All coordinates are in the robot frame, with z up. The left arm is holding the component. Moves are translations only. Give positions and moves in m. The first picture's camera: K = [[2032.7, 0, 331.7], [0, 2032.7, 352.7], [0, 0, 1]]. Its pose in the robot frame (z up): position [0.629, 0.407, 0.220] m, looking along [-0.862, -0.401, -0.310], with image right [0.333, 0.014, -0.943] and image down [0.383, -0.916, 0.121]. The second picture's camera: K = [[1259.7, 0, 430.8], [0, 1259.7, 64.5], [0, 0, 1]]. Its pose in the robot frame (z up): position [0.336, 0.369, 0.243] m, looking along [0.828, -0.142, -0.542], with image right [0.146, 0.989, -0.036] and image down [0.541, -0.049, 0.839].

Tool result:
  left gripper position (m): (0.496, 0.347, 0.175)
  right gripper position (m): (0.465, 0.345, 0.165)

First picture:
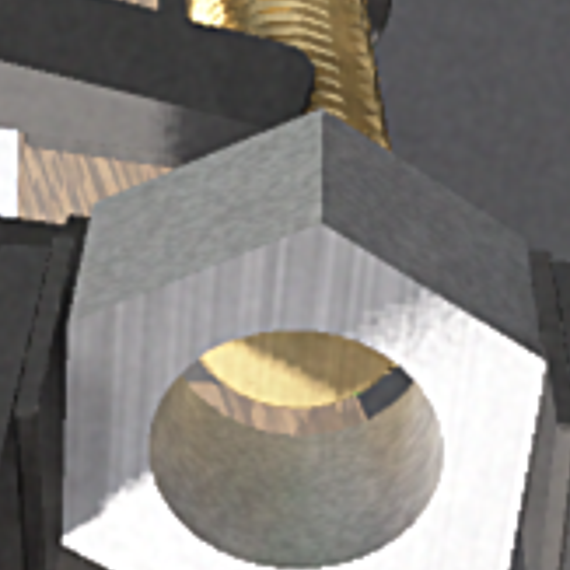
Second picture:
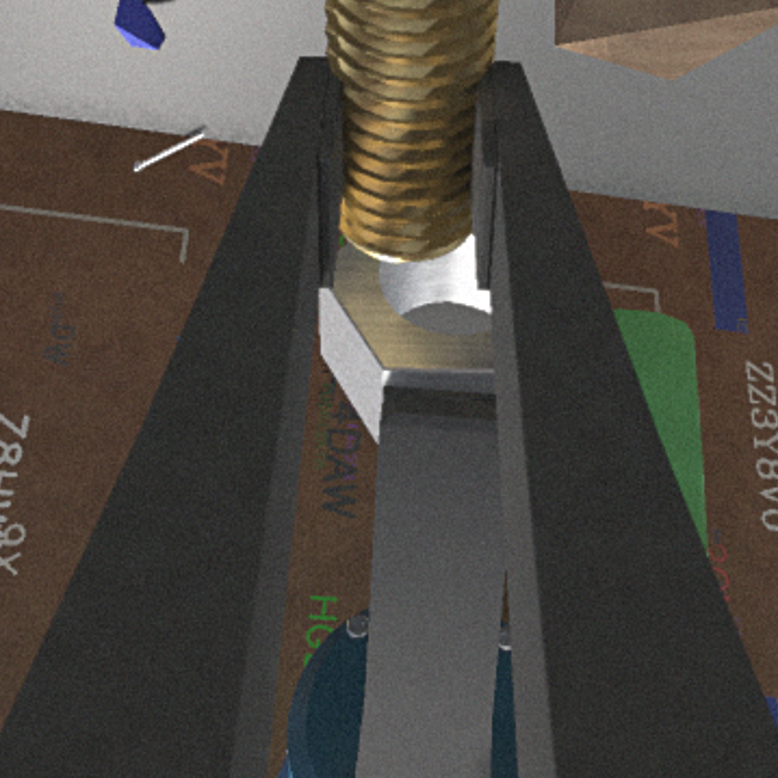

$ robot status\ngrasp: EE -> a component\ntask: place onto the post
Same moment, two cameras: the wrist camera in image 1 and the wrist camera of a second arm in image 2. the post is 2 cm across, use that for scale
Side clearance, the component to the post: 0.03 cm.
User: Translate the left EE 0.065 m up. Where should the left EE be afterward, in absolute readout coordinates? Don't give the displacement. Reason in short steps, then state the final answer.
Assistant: Now at (0.496, 0.347, 0.175)
Move by (0.000, 0.000, 0.065)
x: 0.496 + 0.000 = 0.496
y: 0.347 + 0.000 = 0.347
z: 0.175 + 0.065 = 0.240
=> (0.496, 0.347, 0.240)
